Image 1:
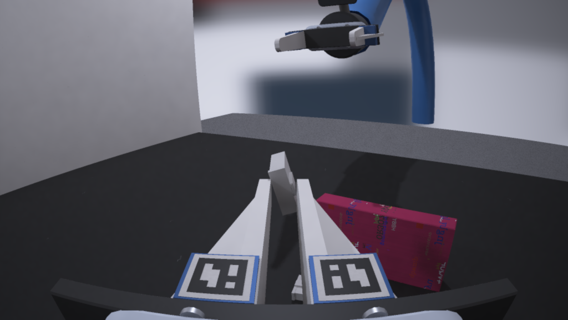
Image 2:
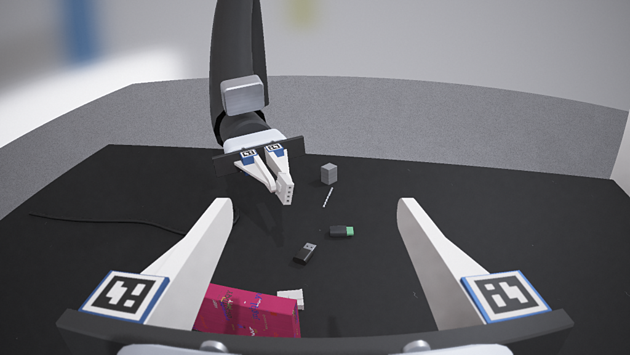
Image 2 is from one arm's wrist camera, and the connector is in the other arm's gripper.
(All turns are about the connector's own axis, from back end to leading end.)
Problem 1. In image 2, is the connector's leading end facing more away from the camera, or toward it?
toward
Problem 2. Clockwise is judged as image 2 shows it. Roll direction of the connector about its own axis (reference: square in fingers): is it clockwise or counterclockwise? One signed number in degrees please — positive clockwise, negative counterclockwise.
17
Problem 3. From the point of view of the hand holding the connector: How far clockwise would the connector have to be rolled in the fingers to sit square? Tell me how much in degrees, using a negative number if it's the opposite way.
17
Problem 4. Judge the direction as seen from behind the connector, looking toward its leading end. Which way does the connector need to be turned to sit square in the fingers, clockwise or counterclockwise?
clockwise
